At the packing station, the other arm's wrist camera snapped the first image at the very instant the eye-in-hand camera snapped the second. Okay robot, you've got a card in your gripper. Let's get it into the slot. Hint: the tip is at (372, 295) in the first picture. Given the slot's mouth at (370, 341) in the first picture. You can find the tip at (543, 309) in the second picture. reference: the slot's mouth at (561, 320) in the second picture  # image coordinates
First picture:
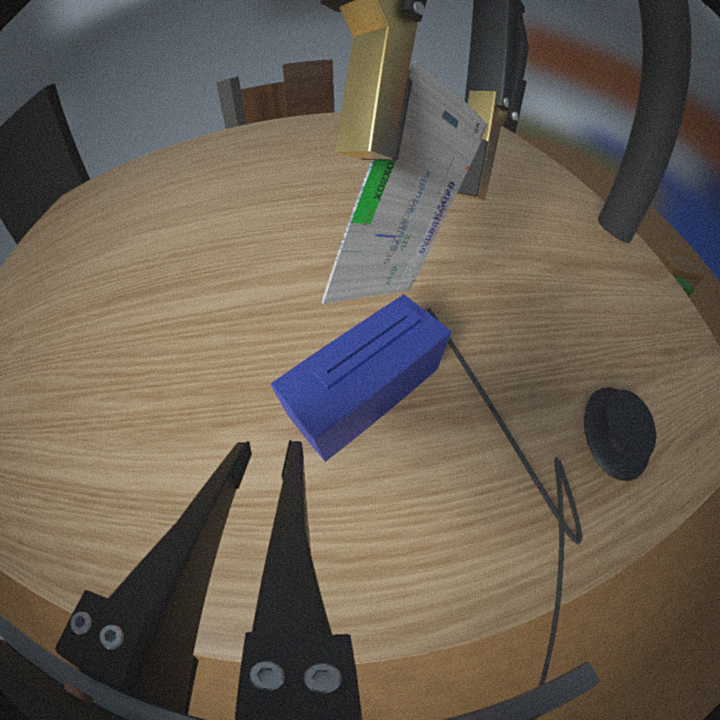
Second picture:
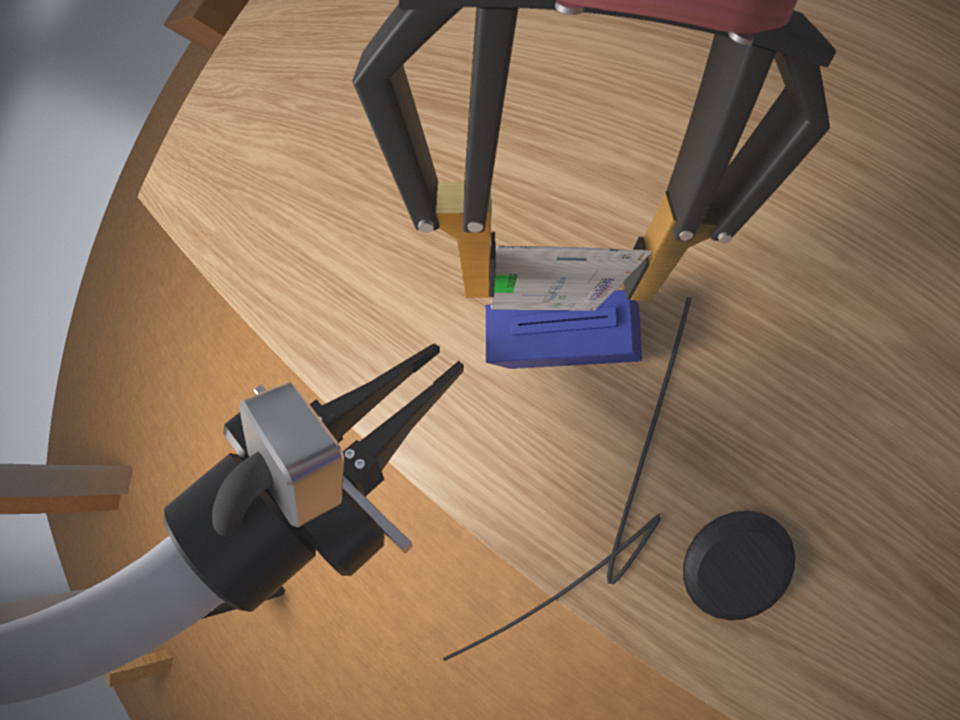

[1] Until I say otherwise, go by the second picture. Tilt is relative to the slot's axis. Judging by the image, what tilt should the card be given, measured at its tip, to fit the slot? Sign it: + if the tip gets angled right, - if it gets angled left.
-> 26.4°
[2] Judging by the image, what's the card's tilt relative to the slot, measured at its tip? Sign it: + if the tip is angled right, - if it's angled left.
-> -26.4°
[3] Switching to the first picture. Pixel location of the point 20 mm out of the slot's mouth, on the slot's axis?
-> (371, 315)
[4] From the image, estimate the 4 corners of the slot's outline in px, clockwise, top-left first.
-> (327, 370), (407, 314), (409, 316), (329, 372)
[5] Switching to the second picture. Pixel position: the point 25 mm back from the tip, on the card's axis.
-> (550, 296)
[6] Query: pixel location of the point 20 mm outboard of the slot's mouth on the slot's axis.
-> (551, 313)
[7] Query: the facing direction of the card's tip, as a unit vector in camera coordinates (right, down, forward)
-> [0.00, 0.14, 0.99]
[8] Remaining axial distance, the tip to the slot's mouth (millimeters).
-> 32.8 mm
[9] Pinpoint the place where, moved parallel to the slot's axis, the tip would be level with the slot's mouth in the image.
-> (561, 321)
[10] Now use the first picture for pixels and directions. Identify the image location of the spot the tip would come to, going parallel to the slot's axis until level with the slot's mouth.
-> (371, 342)
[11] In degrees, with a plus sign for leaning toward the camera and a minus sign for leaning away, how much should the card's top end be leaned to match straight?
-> +19.1°
